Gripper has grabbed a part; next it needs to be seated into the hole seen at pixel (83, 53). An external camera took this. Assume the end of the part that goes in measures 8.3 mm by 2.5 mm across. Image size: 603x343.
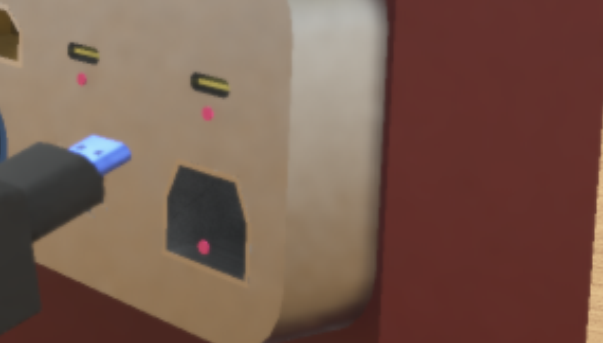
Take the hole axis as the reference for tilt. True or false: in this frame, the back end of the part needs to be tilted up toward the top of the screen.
True
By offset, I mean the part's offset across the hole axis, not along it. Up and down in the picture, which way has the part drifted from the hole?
Down
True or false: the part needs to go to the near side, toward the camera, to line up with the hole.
False
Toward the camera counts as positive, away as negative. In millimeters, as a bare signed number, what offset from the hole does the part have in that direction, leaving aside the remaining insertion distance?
41
